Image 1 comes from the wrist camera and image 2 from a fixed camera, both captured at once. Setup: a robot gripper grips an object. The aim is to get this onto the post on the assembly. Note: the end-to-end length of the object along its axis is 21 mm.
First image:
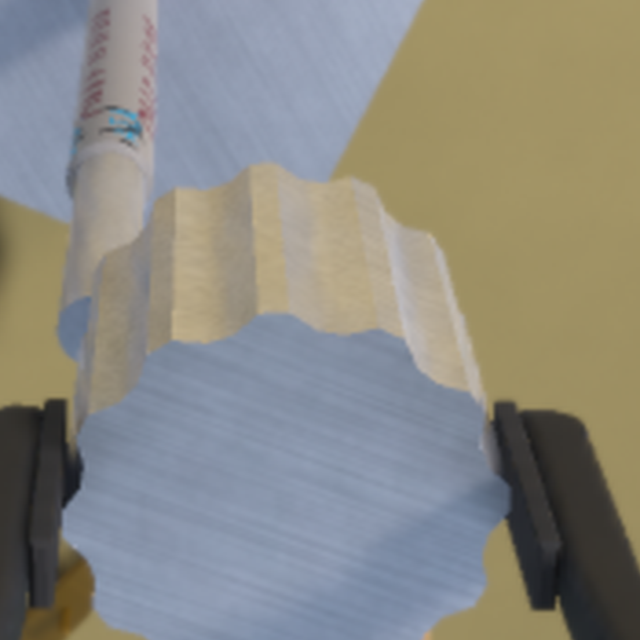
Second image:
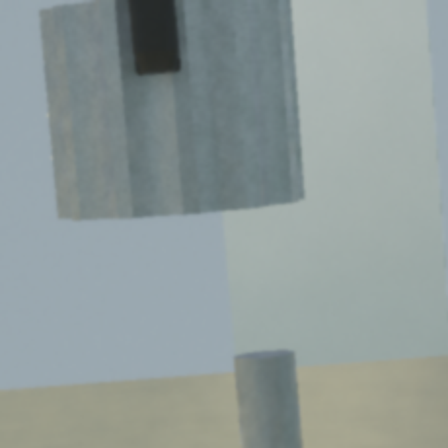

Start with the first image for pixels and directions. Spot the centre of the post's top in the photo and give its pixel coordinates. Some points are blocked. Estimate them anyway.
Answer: [98, 331]

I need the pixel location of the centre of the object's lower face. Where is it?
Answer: [272, 339]

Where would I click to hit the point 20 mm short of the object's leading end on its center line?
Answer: [284, 499]

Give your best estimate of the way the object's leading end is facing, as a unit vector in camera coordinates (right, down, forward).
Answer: [-0.01, -0.38, 0.92]

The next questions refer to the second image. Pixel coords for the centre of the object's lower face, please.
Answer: [181, 208]

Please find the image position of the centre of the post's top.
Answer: [264, 354]

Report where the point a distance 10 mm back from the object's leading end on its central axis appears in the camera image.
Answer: [173, 112]

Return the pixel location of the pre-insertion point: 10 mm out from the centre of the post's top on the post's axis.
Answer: [255, 254]

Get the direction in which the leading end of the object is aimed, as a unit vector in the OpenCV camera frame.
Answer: [0.08, 0.98, 0.18]

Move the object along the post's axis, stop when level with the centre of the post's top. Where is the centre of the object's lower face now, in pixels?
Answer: [194, 347]

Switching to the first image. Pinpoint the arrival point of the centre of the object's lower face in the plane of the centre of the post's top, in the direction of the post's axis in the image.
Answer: [263, 249]

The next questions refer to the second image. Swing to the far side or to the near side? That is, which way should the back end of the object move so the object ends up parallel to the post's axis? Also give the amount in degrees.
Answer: Far side, 0.6°

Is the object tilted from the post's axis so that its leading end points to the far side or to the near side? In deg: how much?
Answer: Far side, 0.6°

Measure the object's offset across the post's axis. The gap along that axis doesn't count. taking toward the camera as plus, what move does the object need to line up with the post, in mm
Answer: +12 mm

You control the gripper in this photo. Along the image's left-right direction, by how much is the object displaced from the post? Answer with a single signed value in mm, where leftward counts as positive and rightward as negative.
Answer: +7 mm

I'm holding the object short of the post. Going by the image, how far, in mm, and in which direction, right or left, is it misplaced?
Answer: 7 mm, left

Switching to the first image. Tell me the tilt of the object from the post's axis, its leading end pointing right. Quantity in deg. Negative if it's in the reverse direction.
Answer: 0.6

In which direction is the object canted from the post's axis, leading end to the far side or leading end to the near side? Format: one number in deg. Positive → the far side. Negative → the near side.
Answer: -0.7
